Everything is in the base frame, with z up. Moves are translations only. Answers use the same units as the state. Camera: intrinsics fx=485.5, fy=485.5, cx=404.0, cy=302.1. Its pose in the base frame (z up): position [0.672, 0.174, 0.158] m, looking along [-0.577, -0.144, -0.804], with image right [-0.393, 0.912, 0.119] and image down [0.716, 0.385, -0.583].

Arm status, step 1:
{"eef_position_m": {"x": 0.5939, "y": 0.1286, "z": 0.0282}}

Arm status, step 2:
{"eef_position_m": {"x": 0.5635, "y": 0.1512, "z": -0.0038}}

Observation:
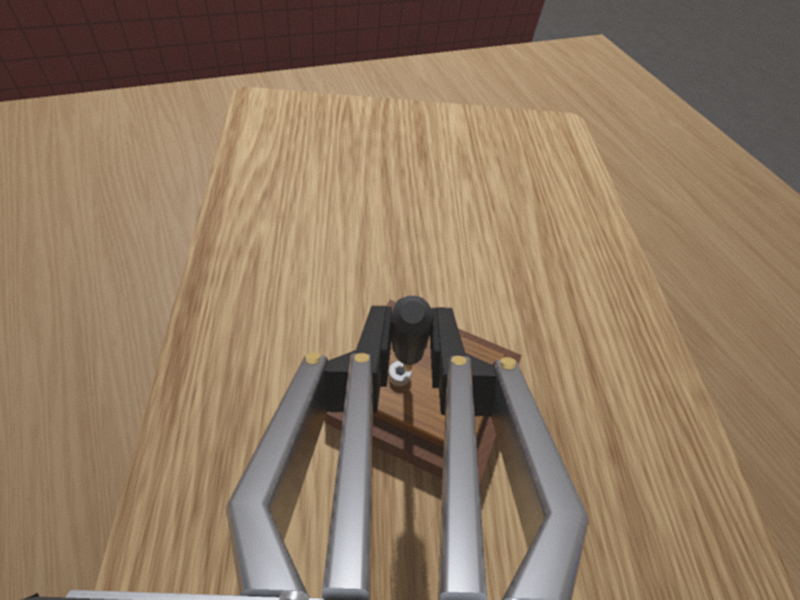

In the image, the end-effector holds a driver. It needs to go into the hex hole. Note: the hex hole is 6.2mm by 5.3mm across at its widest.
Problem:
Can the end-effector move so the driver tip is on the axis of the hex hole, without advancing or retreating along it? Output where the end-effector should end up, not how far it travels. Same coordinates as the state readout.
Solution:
{"x": 0.5644, "y": 0.1478, "z": -0.0038}

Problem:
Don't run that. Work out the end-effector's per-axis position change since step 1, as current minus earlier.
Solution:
{"x": -0.0304, "y": 0.0226, "z": -0.0320}
